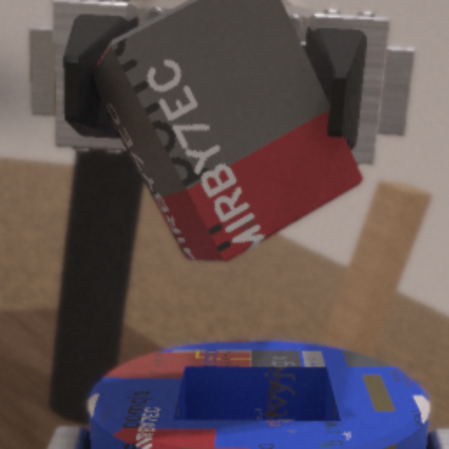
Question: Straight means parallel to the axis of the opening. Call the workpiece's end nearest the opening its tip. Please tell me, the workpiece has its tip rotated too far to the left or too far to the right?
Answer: Too far to the right.
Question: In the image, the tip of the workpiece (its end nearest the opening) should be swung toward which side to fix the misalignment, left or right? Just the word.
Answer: left
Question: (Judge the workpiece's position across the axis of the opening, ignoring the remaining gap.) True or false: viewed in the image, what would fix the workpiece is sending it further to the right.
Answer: False
